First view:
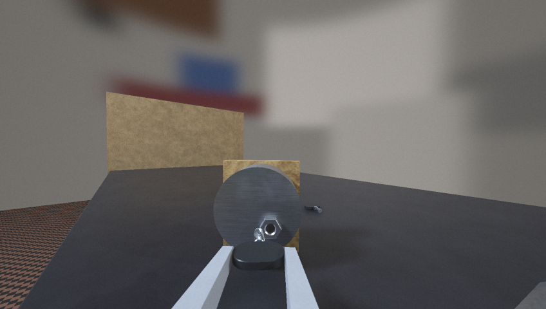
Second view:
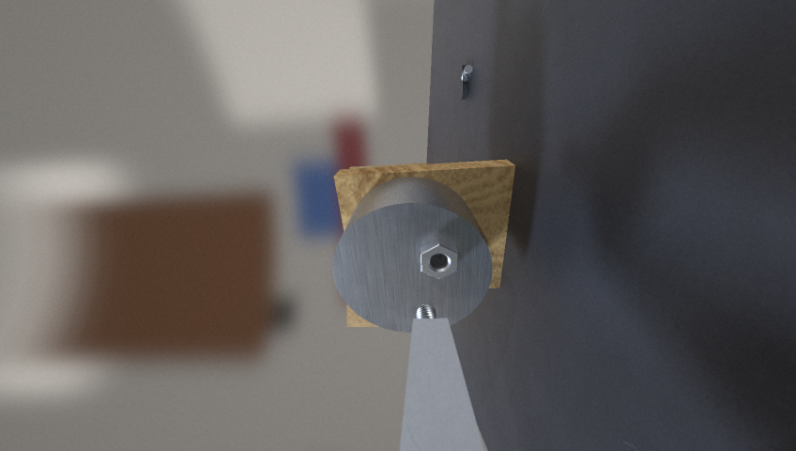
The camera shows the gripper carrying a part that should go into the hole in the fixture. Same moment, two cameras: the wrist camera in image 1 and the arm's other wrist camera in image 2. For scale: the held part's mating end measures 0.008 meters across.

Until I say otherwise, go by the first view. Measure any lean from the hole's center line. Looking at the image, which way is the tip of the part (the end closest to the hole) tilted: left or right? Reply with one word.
left
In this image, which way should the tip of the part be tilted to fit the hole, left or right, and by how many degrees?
Right, 4.8 degrees
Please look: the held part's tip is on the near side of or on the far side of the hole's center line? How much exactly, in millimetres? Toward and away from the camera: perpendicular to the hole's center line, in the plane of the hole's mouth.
Near side, 6 mm
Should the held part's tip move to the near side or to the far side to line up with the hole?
Far side
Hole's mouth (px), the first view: (270, 229)
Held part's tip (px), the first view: (259, 232)
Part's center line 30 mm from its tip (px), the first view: (258, 256)
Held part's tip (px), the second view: (426, 311)
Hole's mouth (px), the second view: (439, 262)
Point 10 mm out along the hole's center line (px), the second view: (441, 276)
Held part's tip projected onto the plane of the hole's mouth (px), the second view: (423, 276)
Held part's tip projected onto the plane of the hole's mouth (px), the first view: (261, 220)
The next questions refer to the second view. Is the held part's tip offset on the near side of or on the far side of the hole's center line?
Far side
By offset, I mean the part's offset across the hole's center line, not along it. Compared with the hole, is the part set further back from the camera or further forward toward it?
Further back
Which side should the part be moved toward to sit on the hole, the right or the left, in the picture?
right
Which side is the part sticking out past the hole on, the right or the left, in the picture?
left
